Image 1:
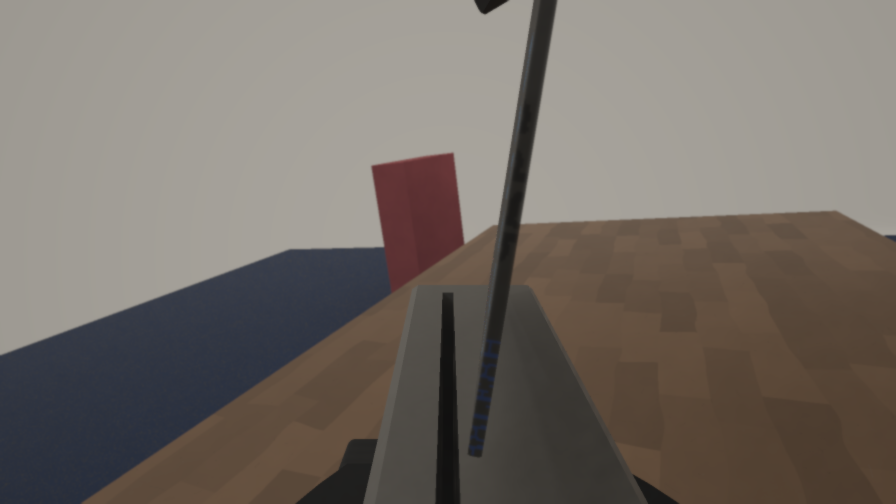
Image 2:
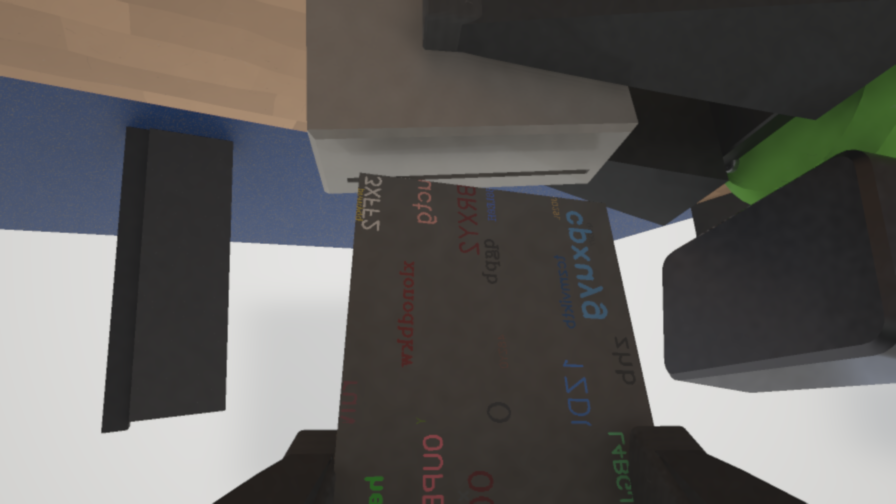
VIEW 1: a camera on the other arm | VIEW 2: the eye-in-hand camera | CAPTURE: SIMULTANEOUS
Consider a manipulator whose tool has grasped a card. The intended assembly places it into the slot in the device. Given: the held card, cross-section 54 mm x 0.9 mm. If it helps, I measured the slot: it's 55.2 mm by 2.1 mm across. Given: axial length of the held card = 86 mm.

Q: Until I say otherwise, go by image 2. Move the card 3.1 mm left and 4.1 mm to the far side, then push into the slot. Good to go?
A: No. Tilt the card's rear end 4° right and 9° to the far side, pivoting on its leading end. Roll it 7° counterclockwise, as seen from its rear end. Then make that move, and guide it straight in.
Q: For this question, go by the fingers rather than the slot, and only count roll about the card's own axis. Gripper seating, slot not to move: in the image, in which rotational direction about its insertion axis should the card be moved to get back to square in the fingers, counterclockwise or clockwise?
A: Counterclockwise
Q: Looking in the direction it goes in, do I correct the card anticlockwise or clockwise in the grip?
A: anticlockwise
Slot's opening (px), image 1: (447, 365)
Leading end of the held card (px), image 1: (486, 329)
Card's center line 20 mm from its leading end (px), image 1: (513, 162)
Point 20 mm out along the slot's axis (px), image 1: (447, 211)
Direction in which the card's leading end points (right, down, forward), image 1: [-0.14, 0.98, 0.15]
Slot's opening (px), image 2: (472, 175)
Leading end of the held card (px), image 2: (489, 189)
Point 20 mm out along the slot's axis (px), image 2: (484, 259)
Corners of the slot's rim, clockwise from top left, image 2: (348, 177), (588, 169), (585, 173), (349, 182)
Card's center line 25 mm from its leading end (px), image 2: (497, 299)
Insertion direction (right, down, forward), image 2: [-0.11, -0.94, 0.33]
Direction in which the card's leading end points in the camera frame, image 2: [-0.02, -0.88, 0.47]
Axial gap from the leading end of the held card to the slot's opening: 6.0 mm
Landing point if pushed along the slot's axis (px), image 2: (485, 164)
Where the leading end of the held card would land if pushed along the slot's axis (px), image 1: (485, 373)
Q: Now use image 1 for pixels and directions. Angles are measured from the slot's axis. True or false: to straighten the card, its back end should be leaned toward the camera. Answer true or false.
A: true
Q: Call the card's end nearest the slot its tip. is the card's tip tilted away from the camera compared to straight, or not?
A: no
